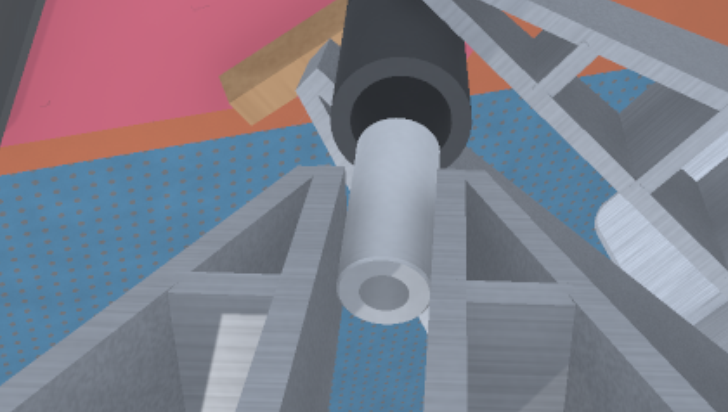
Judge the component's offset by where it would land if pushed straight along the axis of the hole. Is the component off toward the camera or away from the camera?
toward the camera

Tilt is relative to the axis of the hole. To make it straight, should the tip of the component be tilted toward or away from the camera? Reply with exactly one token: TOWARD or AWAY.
AWAY

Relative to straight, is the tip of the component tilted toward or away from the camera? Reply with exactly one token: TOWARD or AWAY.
TOWARD

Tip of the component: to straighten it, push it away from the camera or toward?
Away

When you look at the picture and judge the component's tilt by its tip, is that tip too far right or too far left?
The tip is too far right.
